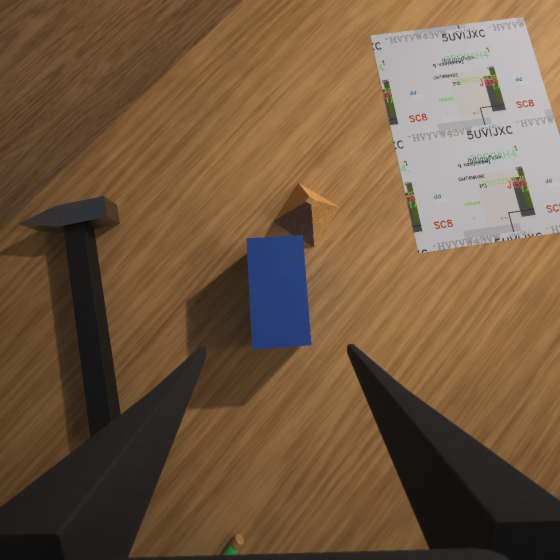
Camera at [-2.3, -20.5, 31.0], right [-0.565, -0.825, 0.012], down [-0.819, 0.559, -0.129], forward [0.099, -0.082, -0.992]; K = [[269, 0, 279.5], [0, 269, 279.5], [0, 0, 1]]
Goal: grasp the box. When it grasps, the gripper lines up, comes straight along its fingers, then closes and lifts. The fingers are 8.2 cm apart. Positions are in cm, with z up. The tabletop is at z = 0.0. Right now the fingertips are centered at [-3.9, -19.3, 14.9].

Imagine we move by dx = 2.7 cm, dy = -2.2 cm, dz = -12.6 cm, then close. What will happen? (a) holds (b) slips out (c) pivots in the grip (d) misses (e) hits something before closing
a

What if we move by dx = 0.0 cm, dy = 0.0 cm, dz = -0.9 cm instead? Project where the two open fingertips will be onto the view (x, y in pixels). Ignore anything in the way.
[210, 348] and [343, 346]

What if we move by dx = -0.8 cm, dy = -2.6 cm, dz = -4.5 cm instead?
[256, 331] and [364, 329]

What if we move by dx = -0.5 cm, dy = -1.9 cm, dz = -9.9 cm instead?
[253, 329] and [339, 328]

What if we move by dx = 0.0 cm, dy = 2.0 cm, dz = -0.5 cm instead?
[180, 369] and [318, 366]

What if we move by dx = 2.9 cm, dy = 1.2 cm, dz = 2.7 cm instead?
[139, 322] and [307, 320]

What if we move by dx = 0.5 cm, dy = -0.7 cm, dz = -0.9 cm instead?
[215, 335] and [347, 333]

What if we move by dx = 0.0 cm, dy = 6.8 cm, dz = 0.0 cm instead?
[104, 421] and [250, 418]
